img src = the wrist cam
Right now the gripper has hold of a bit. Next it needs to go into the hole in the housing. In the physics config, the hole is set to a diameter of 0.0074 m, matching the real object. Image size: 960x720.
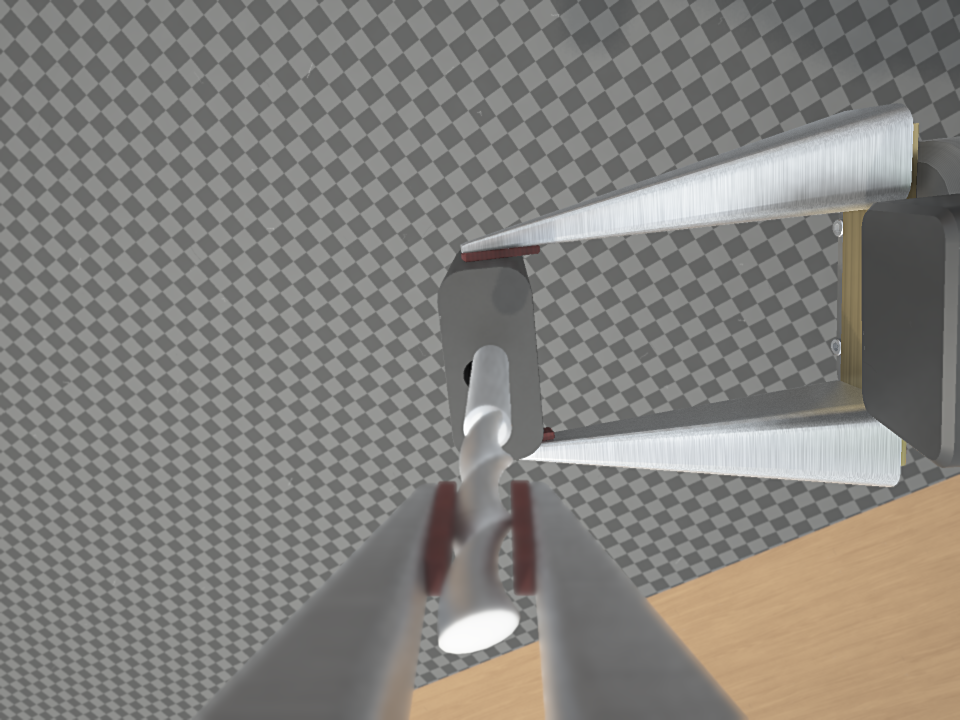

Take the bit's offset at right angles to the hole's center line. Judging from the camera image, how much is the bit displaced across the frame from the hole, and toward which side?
2.4 mm toward the right
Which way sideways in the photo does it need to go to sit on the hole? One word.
left
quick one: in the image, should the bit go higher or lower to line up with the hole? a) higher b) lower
b
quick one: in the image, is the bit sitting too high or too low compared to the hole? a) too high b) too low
a
